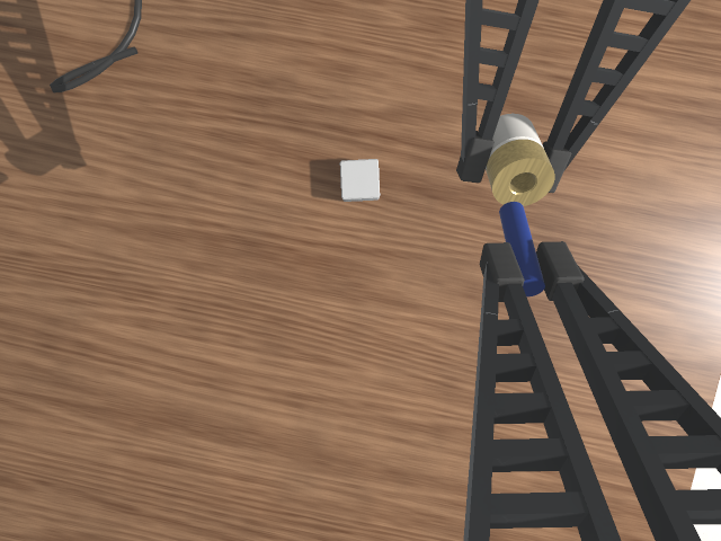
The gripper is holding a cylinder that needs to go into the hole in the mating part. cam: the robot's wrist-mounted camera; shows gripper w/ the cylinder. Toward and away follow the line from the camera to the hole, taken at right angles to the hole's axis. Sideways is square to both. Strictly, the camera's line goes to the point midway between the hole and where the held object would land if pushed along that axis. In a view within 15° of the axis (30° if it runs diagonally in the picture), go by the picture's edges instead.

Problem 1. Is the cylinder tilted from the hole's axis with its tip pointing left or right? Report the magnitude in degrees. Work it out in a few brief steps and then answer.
Tip at (511, 210)
20 mm back along its center line: (524, 261)
If it were straight, that would be at (528, 261)
The difference has a component of 3.7 px left
At about 4.1 px/mm, that's 3.7 / 4.1 = 0.9 mm
Its tail end leans asin(0.9 / 20) = 3° that way, so its tip points right
=> right, 3 degrees
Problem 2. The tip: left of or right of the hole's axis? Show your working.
Tip at (511, 210), hole at (523, 183)
Gap along the axis ≈ 10.9 mm
Pushed straight in, it lands at (503, 186)
Its miss has a component of 19.4 px left
Scale that way ≈ 3.56 px/mm
Offset = 19.4 / 3.56 = 5.4 mm
=> left
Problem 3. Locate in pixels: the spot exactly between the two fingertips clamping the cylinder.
(521, 253)
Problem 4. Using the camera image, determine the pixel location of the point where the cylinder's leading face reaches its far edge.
(514, 218)
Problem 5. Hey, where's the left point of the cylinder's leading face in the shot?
(499, 214)
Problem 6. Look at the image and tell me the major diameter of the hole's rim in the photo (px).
27 px
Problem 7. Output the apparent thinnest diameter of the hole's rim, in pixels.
19 px
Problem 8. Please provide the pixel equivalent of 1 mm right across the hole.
3.6
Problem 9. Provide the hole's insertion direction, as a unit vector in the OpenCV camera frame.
[0.00, -0.74, 0.67]
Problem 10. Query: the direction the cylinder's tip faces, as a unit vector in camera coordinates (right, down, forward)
[0.05, -0.74, 0.67]
